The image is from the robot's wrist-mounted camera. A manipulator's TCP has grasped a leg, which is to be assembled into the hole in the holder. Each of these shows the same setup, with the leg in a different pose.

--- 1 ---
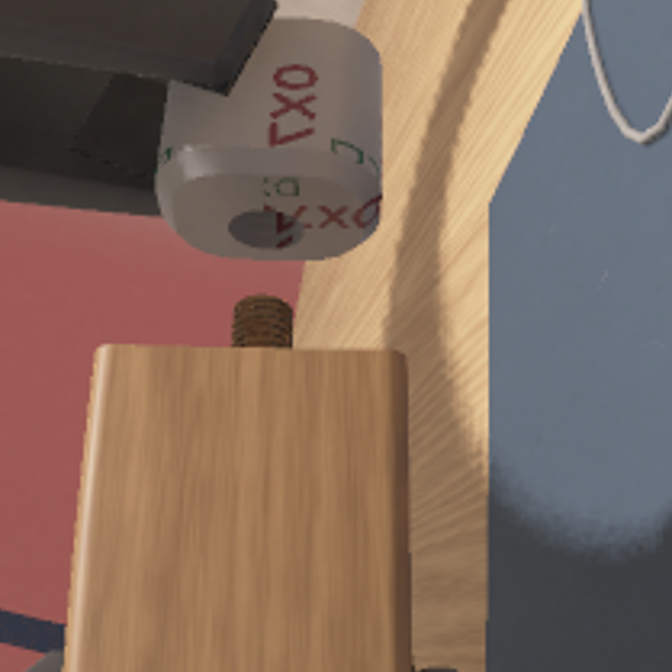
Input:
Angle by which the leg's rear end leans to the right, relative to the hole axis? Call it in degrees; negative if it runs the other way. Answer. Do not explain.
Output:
0.4
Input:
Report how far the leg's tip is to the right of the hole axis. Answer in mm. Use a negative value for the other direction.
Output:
0
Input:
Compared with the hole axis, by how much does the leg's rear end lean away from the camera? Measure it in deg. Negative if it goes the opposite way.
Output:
-7.5
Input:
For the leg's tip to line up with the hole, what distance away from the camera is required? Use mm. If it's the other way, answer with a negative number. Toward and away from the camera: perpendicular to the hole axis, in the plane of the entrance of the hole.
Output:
-6
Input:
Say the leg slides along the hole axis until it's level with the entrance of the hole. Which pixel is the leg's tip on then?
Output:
(266, 259)

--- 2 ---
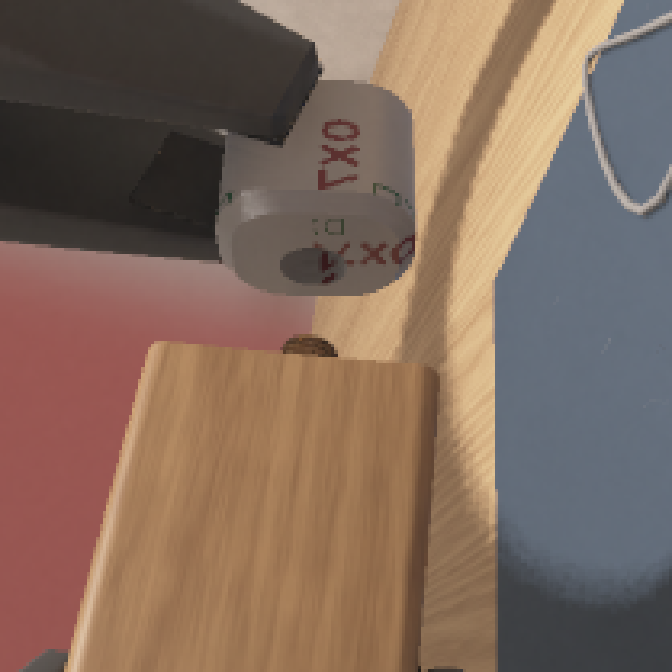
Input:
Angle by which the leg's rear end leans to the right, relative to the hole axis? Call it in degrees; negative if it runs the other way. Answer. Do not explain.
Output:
-5.1
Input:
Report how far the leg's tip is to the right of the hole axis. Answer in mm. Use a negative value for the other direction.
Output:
0
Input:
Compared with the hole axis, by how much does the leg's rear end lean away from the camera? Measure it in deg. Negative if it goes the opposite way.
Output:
-14.0
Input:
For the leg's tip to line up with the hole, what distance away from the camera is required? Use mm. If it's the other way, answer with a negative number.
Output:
0
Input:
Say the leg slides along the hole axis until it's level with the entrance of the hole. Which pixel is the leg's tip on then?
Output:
(313, 268)
